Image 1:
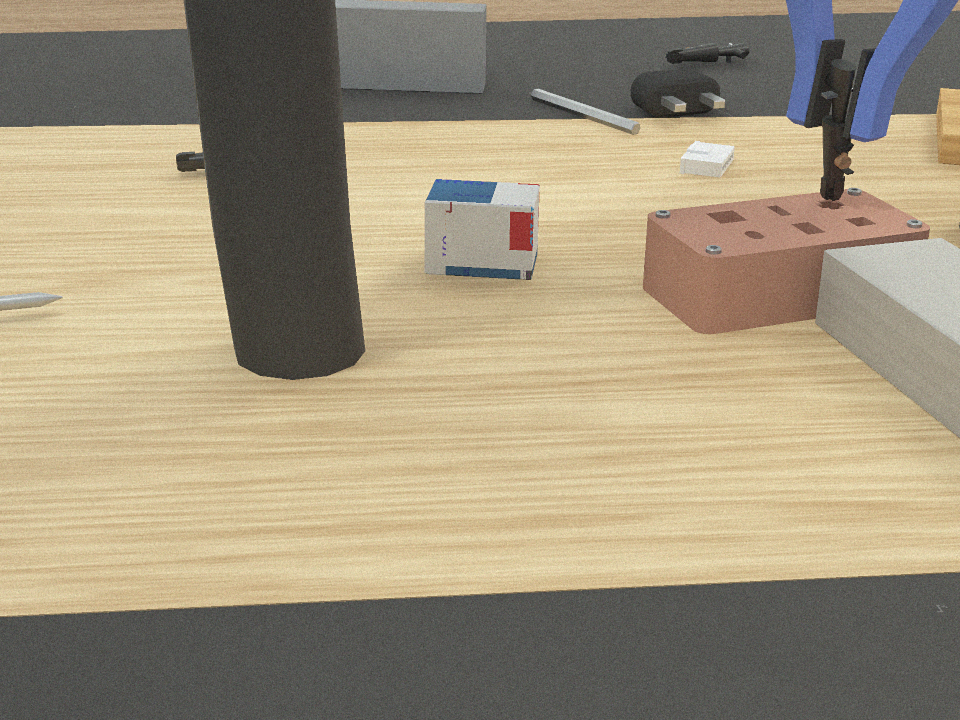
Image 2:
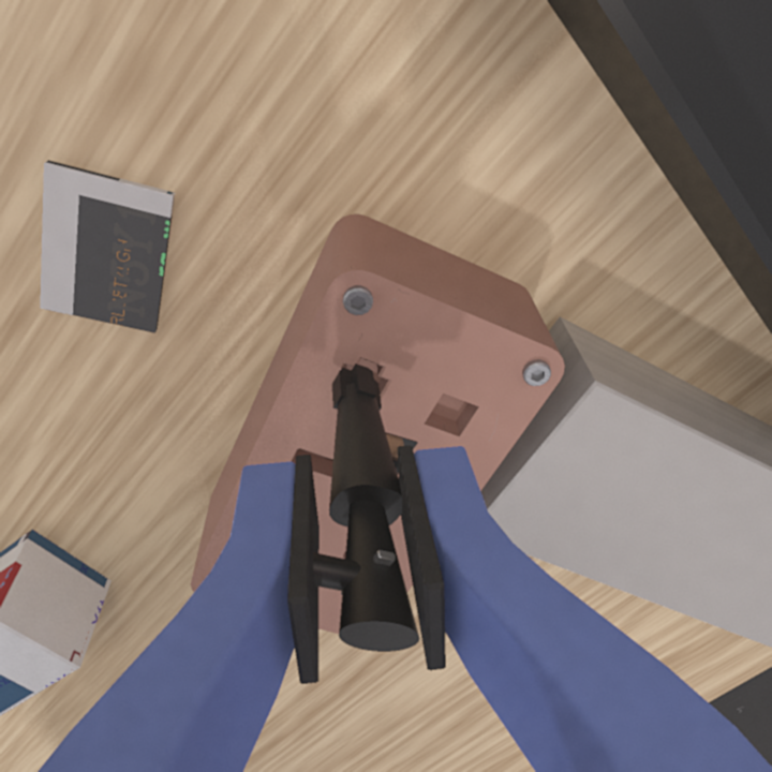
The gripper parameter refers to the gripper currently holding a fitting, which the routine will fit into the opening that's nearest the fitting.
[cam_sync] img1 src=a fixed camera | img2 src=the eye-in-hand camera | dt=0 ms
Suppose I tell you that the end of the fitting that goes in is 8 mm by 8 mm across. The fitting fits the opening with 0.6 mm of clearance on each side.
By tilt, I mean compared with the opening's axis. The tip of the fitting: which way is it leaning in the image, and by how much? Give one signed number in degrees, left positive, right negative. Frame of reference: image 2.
3°

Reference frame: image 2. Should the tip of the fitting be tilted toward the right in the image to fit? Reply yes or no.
yes

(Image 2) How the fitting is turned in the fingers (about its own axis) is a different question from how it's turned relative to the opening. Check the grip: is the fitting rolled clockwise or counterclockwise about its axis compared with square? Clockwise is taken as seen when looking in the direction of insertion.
clockwise

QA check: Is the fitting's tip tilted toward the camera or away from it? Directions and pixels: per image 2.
The tip is tilted 8° toward the camera.

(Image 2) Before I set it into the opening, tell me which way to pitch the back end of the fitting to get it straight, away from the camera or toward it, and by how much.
Toward the camera by 8°

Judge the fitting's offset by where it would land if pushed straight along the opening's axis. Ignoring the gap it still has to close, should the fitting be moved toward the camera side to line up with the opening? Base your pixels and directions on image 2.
No

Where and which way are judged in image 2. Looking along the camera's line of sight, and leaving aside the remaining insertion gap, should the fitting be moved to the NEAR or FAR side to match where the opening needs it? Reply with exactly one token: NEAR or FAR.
FAR
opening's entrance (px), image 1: (830, 204)
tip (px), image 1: (831, 197)
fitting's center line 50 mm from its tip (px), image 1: (843, 69)
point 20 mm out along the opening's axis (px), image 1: (837, 152)
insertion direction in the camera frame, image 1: [-0.01, 0.90, 0.43]
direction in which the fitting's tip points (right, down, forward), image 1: [0.05, 0.83, 0.55]
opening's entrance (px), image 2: (362, 382)
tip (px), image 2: (354, 376)
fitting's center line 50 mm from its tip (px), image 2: (378, 625)
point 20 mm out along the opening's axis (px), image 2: (364, 448)
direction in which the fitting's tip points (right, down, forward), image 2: [-0.10, -0.66, 0.74]
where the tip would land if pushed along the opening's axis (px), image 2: (354, 371)
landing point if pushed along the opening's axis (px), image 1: (830, 202)

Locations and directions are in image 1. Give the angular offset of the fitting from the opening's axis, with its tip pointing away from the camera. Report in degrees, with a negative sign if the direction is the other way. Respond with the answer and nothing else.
9

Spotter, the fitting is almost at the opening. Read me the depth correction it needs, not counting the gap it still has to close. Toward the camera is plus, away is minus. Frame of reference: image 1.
+2.9 mm

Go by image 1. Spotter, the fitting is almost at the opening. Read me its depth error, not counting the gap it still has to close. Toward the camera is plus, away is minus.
-2.9 mm
